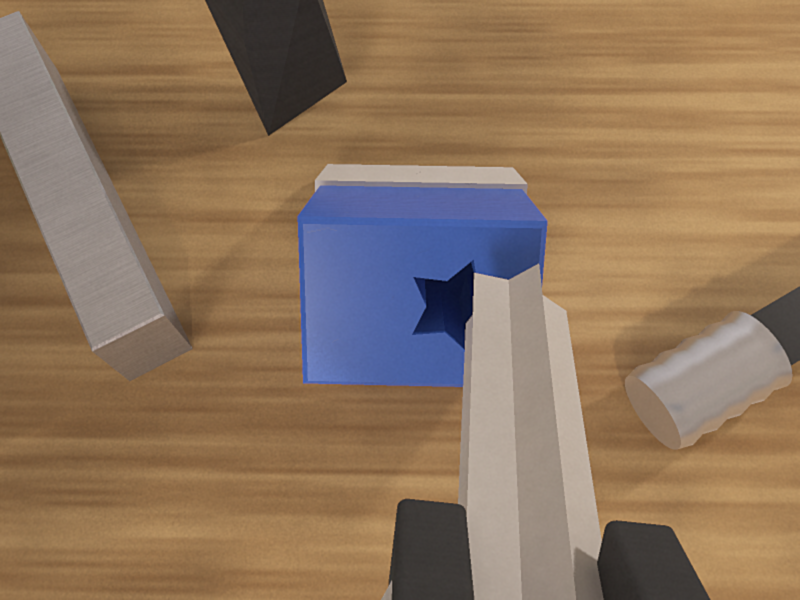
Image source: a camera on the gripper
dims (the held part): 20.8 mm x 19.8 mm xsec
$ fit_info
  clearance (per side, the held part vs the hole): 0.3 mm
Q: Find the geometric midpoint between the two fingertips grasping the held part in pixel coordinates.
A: (528,555)

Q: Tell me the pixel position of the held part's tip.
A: (512,304)

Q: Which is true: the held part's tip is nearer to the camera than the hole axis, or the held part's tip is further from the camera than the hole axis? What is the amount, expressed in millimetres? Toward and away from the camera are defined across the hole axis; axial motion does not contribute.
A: 0.1 mm nearer

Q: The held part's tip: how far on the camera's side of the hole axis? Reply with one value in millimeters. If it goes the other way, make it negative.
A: +0.1

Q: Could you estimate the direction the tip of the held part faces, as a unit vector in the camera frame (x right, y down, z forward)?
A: [0.10, -0.57, 0.82]

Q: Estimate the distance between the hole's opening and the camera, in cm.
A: 15.6 cm

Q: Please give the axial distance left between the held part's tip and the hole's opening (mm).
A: 7.8

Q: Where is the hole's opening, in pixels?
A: (454,307)

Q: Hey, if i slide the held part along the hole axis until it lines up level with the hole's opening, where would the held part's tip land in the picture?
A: (508,292)

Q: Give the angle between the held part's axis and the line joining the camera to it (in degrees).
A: 35

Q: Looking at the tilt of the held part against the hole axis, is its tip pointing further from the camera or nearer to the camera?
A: Nearer

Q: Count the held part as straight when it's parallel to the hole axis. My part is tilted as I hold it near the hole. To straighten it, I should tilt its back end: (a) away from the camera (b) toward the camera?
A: b

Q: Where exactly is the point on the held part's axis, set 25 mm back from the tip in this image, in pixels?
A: (516,384)

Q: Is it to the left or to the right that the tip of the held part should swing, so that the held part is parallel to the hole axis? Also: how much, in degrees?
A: 9° left

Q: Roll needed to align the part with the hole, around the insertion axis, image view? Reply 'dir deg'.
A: ccw 5
